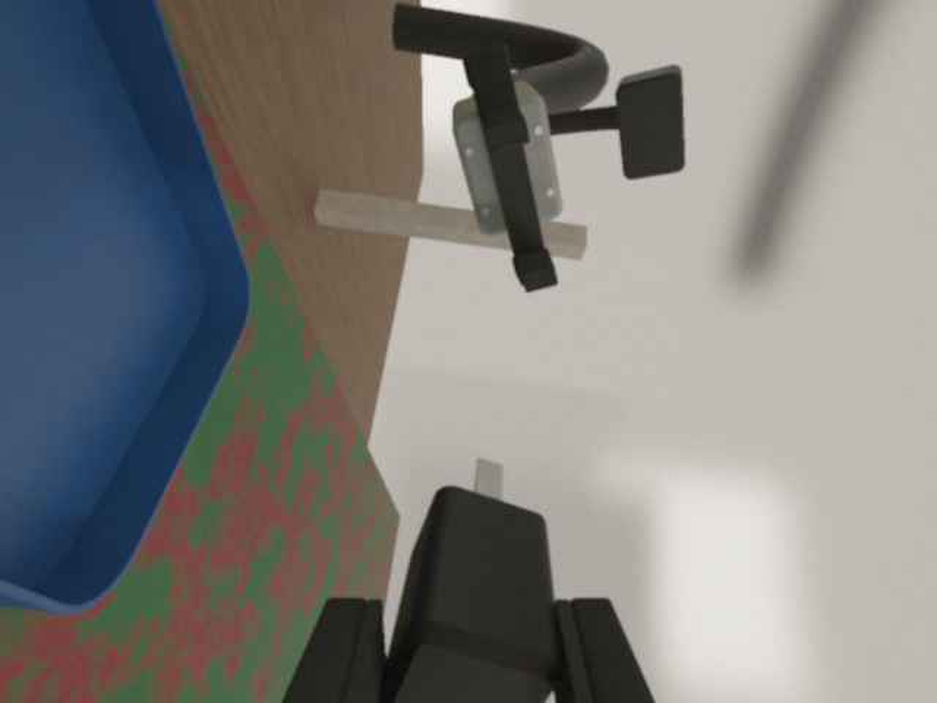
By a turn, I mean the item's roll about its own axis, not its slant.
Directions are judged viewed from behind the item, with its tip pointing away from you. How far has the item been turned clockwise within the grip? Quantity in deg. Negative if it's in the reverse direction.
19
